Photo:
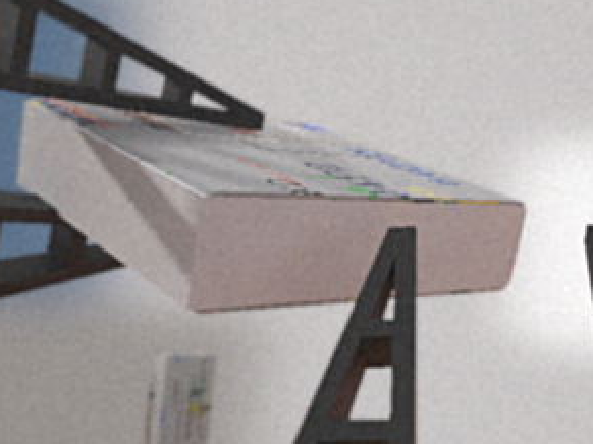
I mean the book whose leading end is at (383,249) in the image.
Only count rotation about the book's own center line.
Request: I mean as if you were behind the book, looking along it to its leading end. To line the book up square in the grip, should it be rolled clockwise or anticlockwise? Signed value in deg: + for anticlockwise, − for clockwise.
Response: +4.2
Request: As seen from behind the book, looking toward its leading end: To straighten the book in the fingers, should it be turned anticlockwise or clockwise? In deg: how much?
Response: anticlockwise, 4.2°
